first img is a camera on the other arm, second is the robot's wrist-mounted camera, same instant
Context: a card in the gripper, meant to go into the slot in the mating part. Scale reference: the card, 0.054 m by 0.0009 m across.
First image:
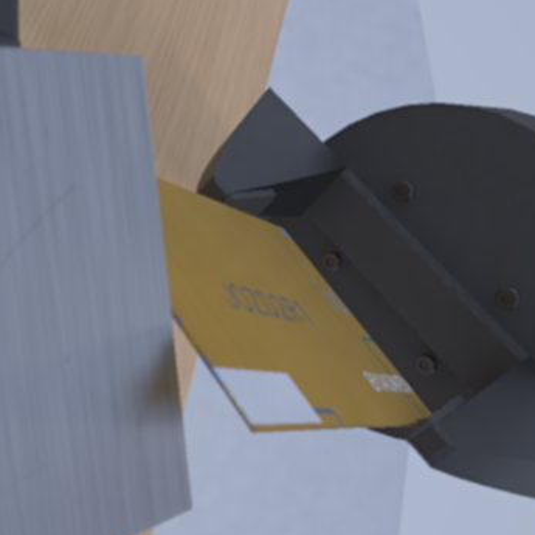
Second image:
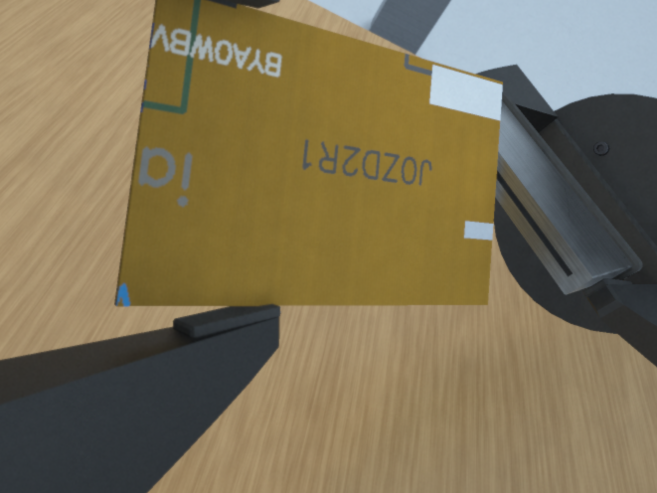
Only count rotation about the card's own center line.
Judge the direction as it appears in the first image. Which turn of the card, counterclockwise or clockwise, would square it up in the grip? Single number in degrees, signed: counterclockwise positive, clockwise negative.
1.6
